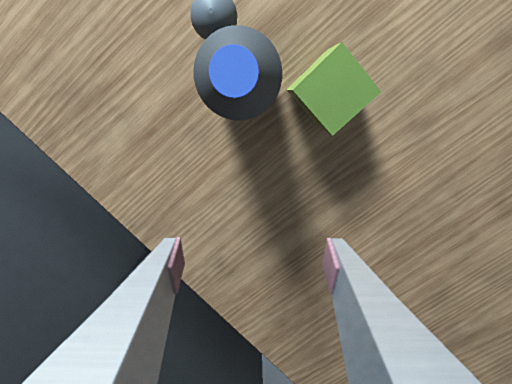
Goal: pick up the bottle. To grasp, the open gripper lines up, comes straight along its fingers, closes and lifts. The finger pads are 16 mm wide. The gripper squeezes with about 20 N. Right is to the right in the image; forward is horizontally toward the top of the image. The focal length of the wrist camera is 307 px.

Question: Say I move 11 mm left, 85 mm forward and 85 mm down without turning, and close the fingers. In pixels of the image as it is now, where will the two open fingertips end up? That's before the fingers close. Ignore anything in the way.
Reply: (185, 59) and (286, 60)

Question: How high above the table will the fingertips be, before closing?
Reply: 137 mm

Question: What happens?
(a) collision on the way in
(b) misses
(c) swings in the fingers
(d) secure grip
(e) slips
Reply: d

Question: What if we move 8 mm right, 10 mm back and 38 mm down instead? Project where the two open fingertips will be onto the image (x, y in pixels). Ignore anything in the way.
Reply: (212, 232) and (322, 232)

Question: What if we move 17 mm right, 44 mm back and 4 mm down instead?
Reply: (224, 323) and (349, 323)

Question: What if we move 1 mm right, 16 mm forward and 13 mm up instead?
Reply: (174, 230) and (335, 230)

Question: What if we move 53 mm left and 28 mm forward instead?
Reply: (49, 190) and (201, 190)
